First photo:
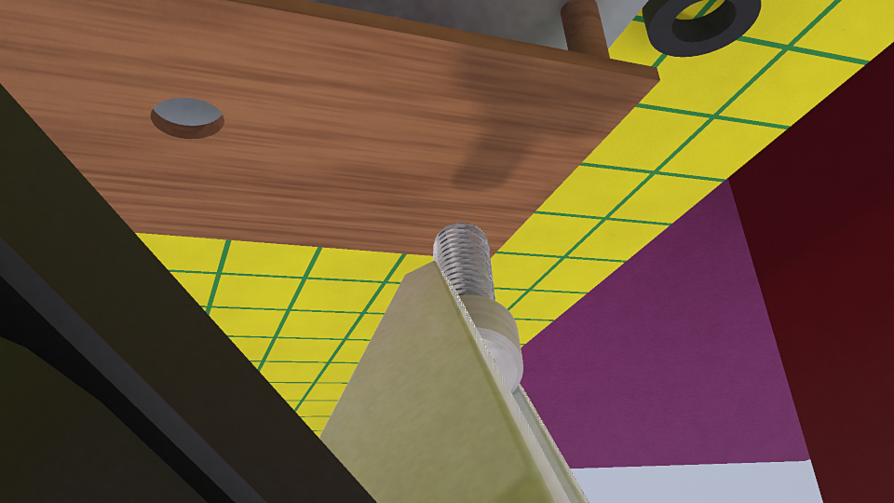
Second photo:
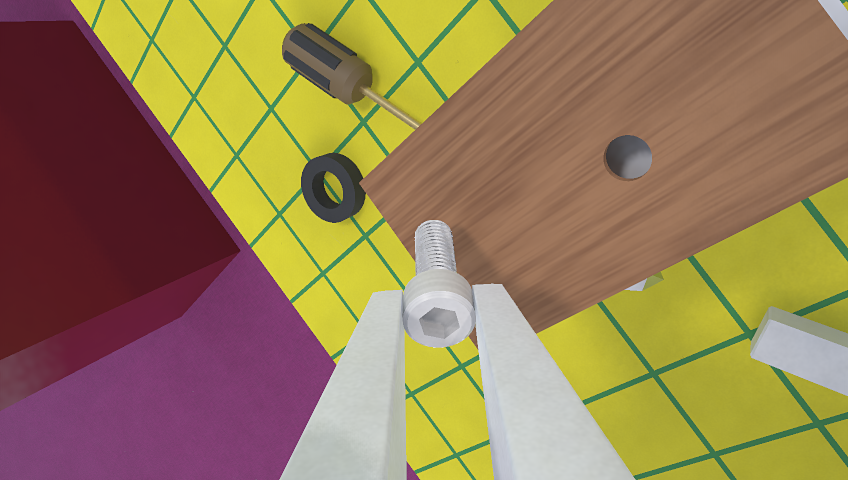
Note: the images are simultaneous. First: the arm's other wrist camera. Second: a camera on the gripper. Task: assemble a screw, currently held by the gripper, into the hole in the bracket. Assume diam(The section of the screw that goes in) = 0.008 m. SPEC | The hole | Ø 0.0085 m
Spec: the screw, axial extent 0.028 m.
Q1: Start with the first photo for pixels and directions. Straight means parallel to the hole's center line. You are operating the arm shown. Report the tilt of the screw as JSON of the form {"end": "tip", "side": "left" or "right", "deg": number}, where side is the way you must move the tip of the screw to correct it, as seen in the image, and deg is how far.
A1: {"end": "tip", "side": "left", "deg": 7}
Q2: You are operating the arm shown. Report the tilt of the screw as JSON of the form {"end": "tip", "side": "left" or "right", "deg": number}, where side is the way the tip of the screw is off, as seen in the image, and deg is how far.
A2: {"end": "tip", "side": "right", "deg": 7}
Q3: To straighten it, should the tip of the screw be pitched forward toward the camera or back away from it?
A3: The tip should be pitched forward toward the camera.
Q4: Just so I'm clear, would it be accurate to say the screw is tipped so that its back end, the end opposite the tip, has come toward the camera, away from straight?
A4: Yes
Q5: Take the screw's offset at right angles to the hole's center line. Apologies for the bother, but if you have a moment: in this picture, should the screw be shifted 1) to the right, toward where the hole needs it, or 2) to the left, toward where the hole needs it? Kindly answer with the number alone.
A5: 2
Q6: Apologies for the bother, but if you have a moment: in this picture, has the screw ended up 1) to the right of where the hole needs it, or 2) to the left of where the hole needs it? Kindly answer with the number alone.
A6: 1
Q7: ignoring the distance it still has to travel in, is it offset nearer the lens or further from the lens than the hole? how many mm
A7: further from the lens, 20.2 mm
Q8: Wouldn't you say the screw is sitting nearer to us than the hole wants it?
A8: No
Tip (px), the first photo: (460, 244)
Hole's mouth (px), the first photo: (187, 119)
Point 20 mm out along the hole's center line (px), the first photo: (182, 269)
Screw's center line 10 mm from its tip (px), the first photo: (463, 284)
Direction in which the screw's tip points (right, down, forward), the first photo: [-0.02, -0.53, 0.85]
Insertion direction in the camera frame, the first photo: [-0.10, -0.89, 0.43]
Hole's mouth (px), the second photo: (627, 158)
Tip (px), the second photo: (433, 235)
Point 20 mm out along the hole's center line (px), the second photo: (600, 186)
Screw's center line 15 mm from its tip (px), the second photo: (436, 277)
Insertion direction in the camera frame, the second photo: [0.50, -0.33, 0.80]
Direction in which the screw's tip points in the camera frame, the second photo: [-0.02, -0.53, 0.85]
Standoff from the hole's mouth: 0.87 cm
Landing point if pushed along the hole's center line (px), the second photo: (452, 222)
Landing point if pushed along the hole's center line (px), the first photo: (454, 191)
